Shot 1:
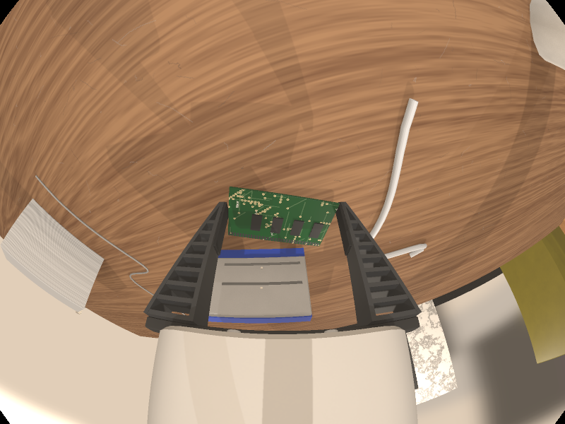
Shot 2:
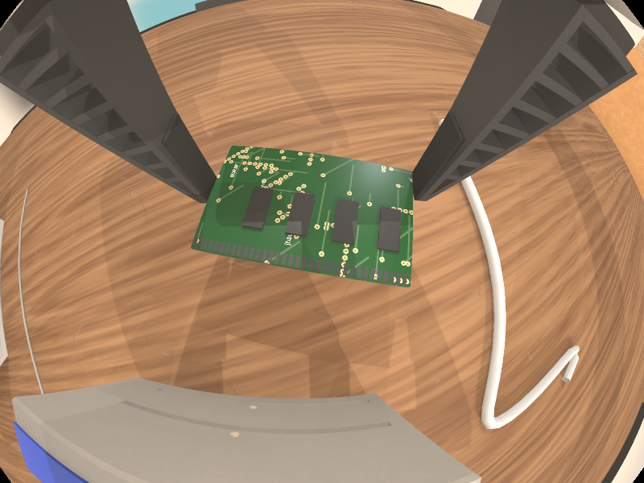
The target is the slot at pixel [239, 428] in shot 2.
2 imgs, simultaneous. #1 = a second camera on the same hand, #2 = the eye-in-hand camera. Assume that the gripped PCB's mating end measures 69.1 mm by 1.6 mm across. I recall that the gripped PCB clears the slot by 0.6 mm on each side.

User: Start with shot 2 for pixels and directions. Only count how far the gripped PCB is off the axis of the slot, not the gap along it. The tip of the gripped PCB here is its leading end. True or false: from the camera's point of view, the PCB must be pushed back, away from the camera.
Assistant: False

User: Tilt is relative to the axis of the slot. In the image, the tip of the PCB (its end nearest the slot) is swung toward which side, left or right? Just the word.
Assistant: left

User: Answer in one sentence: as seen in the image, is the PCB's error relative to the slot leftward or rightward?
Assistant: Its error is rightward.

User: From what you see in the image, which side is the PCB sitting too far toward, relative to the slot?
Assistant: The right

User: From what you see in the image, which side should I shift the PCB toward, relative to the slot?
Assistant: The left
